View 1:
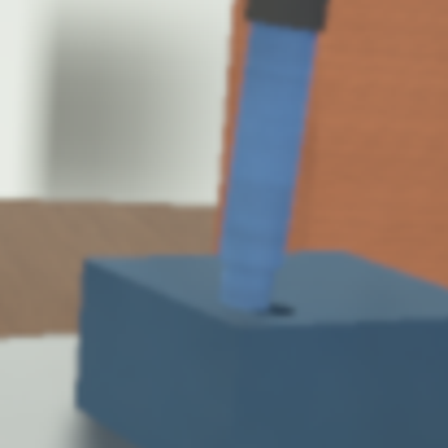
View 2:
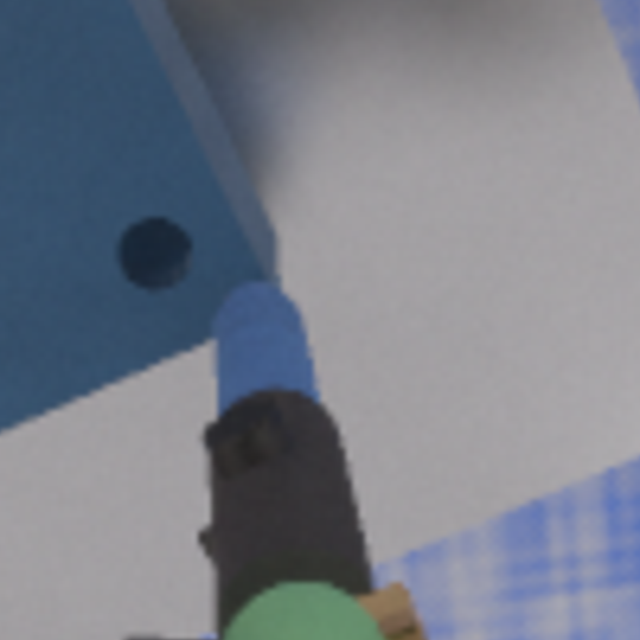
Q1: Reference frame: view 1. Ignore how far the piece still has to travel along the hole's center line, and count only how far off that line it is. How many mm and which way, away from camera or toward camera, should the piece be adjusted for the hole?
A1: 11.6 mm away from the camera.

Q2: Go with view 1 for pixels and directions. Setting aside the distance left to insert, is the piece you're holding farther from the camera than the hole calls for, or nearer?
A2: Nearer

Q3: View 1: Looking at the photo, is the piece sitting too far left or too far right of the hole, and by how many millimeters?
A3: Too far left, 4.0 mm

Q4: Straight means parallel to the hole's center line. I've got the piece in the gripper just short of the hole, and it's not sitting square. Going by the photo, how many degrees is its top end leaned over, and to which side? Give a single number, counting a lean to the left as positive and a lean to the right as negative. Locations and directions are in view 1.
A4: -3.6°

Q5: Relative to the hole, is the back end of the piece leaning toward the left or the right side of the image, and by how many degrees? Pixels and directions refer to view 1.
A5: Toward the right side, 3.6 degrees

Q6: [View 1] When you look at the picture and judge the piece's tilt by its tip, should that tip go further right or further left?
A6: The tip should go further right.
